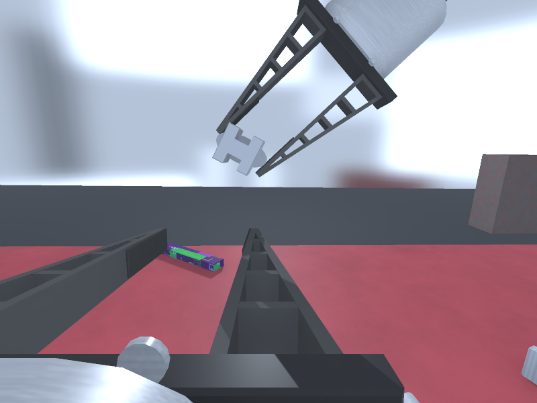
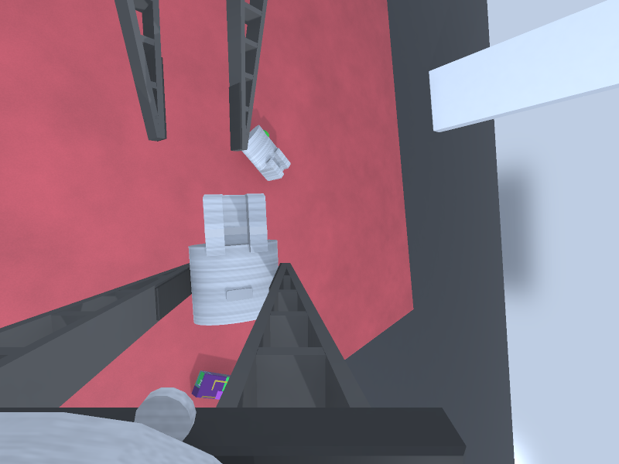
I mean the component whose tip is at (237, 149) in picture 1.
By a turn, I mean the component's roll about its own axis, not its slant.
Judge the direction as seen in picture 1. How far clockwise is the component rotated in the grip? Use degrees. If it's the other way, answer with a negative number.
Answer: -20
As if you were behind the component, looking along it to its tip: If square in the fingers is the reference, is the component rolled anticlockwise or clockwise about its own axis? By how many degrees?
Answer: 20° clockwise
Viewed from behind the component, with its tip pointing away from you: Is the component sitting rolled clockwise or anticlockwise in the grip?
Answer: Clockwise
